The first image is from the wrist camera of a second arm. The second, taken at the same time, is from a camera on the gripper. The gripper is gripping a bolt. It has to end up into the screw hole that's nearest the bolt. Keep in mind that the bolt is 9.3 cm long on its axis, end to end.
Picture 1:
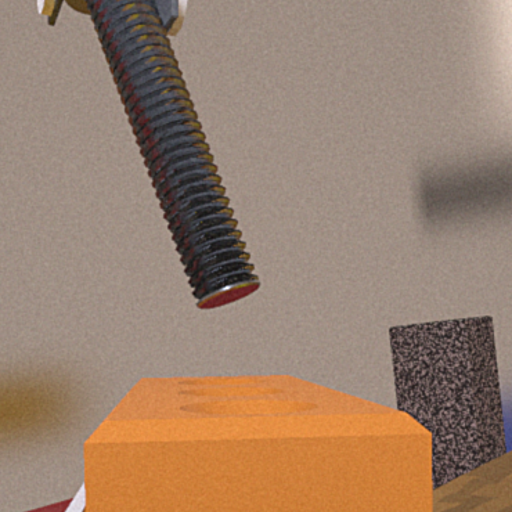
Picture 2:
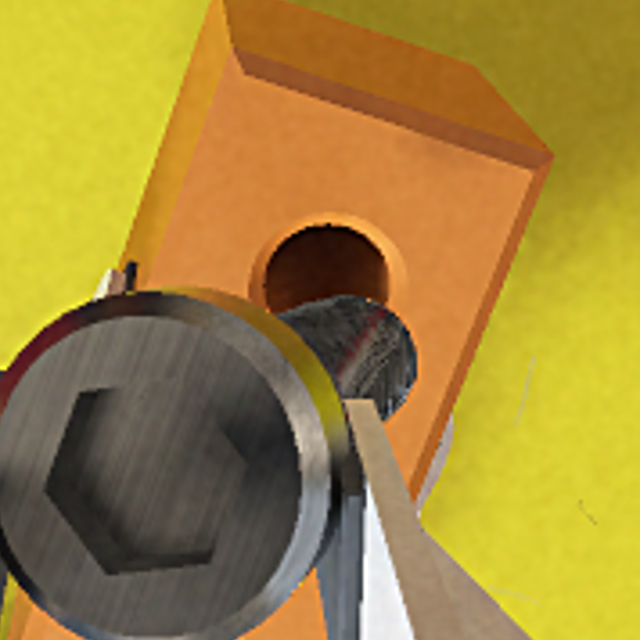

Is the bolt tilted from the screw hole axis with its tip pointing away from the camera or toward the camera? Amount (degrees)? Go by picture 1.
8° toward
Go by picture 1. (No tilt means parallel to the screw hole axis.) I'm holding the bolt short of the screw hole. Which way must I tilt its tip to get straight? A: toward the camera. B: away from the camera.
B
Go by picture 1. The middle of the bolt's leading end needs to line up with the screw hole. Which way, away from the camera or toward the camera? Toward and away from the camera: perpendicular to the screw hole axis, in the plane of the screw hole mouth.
Away
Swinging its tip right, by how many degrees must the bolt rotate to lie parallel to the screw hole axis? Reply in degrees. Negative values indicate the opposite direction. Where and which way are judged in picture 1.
-19
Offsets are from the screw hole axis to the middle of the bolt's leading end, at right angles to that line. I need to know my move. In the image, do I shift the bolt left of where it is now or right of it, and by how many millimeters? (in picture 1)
Left of it, 2.1 mm
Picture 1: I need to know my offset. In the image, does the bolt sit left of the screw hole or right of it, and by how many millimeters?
Right of it, 2.1 mm
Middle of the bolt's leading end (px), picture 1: [229, 297]
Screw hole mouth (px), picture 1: [221, 381]
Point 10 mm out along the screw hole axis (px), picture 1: [221, 338]
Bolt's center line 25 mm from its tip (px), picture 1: [192, 197]
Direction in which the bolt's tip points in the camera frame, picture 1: [0.34, 0.93, -0.10]
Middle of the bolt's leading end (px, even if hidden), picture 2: [351, 361]
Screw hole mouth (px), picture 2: [328, 289]
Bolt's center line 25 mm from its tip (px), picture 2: [315, 381]
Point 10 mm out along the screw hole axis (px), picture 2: [335, 314]
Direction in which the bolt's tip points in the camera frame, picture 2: [0.26, 0.03, 0.97]
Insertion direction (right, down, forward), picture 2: [0.01, -0.23, 0.97]
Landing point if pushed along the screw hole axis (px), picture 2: [337, 309]
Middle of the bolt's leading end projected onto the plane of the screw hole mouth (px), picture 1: [231, 382]
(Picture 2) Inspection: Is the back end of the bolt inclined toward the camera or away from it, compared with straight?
The back end is inclined 18° toward the camera.
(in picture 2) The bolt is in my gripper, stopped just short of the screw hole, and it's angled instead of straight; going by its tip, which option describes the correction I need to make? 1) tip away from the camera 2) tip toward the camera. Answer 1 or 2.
2
